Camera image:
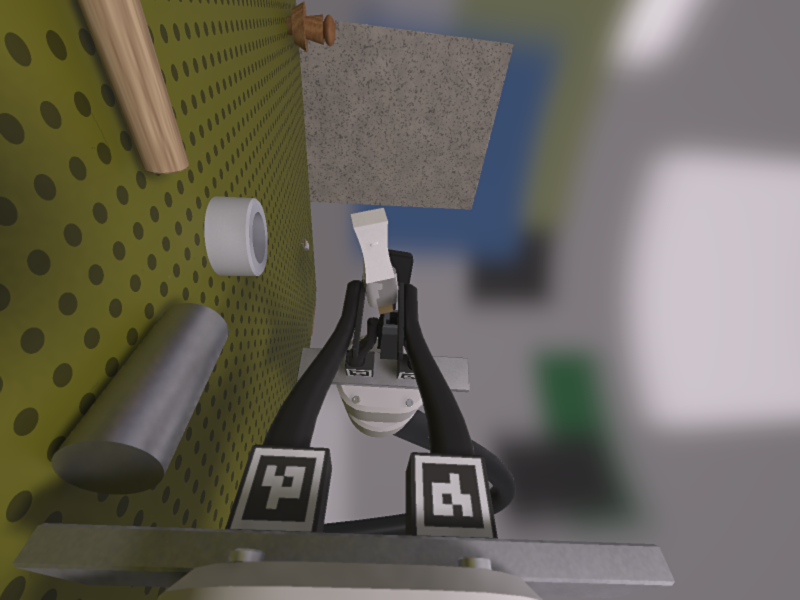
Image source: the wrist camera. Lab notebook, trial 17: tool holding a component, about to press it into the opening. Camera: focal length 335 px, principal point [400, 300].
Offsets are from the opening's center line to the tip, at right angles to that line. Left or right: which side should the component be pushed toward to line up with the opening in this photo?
right

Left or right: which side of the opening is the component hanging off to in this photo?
left

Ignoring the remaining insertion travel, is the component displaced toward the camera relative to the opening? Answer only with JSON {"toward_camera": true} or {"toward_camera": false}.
{"toward_camera": true}

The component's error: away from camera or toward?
Toward the camera.

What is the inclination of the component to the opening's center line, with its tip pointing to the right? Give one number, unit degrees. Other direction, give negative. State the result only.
+10

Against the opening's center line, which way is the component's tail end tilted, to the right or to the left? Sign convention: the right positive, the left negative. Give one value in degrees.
-10

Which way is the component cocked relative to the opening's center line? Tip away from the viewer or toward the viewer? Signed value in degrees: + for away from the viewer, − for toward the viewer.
-5

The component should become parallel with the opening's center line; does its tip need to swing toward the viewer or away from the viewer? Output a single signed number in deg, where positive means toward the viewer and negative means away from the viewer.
-5

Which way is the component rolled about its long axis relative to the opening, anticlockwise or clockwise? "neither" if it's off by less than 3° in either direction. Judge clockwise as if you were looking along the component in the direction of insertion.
Anticlockwise

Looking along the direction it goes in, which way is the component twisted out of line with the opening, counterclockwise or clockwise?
It's twisted 14° counterclockwise out of line.
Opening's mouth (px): [393, 318]
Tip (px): [385, 307]
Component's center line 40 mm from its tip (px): [370, 224]
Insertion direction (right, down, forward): [-0.09, 0.56, 0.82]
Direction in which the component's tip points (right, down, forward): [0.08, 0.63, 0.77]
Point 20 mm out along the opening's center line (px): [397, 290]
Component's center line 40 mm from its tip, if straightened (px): [391, 233]
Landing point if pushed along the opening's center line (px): [383, 323]
